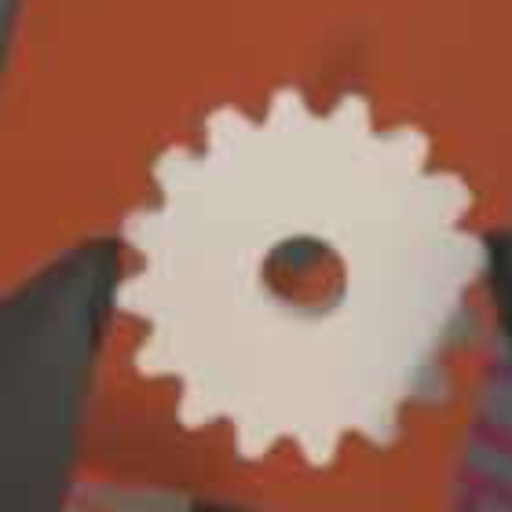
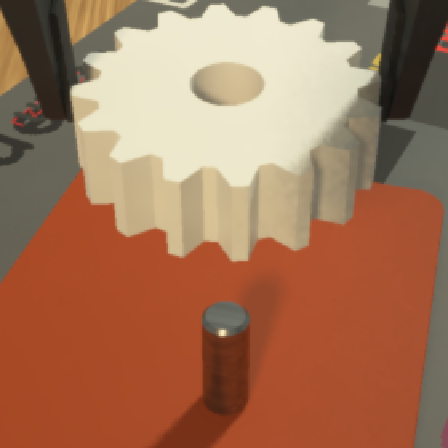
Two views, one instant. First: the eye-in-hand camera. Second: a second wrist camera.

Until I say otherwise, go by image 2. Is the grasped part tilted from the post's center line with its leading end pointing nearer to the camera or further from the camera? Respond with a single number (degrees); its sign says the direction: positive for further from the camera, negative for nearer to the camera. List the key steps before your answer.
Leading end at [227, 154]
10 mm back along its center line: [227, 100]
If it were straight, that would be at [227, 96]
The difference has a component of 3.5 px nearer to the camera
At about 3.56 px/mm, that's 3.5 / 3.56 = 1.0 mm
Its rear end leans asin(1.0 / 10) = 6° that way, so its leading end points further from the camera
Answer: 6

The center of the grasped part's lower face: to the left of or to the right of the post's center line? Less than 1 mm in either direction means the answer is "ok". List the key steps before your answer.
Leading end at [227, 154], post at [225, 315]
Gap along the axis ≈ 32.9 mm
Pushed straight on, it lands at [227, 317]
Its miss has a component of 1.8 px to the right
Scale that way ≈ 5.97 px/mm
Offset = 1.8 / 5.97 = 0.3 mm
Answer: ok

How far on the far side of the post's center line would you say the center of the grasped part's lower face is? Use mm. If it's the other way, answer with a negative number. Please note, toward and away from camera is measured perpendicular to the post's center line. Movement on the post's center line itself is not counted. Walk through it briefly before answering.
Leading end at [227, 154], post at [225, 315]
Gap along the axis ≈ 32.9 mm
Pushed straight on, it lands at [227, 317]
Its miss has a component of 2.1 px nearer to the camera
Scale that way ≈ 4.23 px/mm
Offset = 2.1 / 4.23 = 0.5 mm
Answer: -0.5

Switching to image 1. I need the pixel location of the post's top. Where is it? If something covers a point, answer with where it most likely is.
[300, 245]

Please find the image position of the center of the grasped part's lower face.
[303, 262]

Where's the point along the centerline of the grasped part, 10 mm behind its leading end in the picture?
[302, 275]

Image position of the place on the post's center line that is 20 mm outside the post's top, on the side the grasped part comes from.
[300, 252]

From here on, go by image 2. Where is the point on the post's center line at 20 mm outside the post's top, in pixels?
[225, 220]

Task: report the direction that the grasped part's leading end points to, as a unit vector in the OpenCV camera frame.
[0.00, 0.80, 0.60]

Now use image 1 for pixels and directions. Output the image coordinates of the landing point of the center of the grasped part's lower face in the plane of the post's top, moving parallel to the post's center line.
[302, 248]
